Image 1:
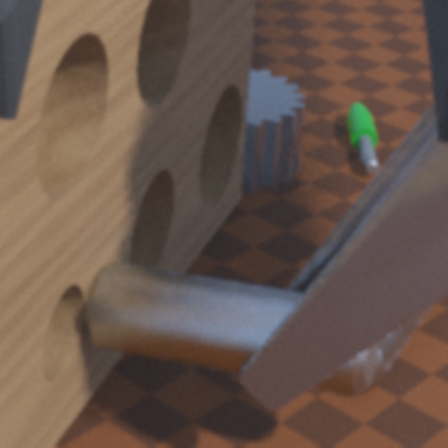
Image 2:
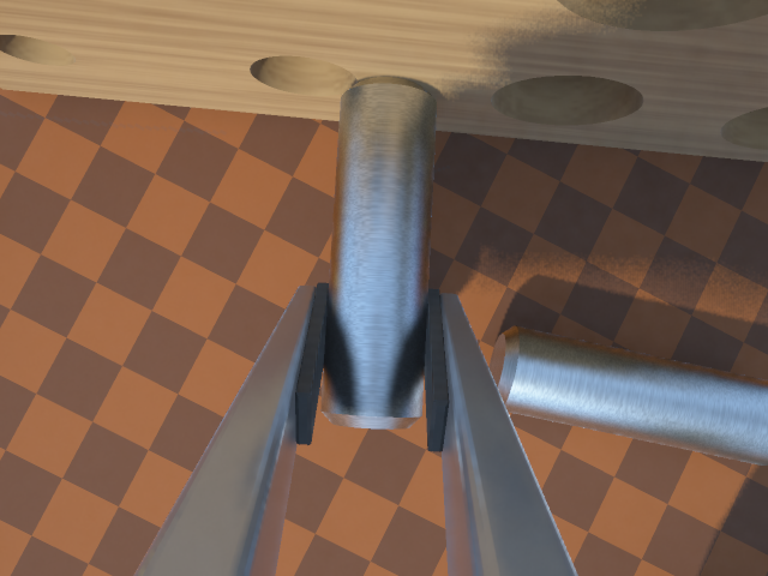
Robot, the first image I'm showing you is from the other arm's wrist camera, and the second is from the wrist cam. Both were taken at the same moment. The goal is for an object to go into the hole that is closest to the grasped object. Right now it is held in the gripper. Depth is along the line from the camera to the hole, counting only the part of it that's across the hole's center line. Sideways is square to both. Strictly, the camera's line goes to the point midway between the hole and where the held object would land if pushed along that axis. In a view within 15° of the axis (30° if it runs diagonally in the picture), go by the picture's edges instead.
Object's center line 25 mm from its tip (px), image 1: (215, 323)
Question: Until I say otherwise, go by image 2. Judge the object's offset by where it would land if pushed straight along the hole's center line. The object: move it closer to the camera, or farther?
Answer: Closer
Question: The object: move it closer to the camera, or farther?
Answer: Closer
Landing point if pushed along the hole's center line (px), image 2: (389, 89)
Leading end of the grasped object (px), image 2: (389, 92)
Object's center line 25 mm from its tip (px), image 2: (381, 234)
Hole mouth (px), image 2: (304, 77)
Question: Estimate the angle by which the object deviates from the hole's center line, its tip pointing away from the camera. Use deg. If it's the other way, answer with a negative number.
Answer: 3.6
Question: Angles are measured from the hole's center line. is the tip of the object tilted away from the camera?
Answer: yes
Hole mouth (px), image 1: (63, 332)
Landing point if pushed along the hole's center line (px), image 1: (95, 302)
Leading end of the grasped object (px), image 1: (97, 302)
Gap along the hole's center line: 0.6 mm
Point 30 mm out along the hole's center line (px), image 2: (288, 253)
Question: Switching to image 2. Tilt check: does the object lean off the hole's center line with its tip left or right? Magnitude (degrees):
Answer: Left, 1.3°
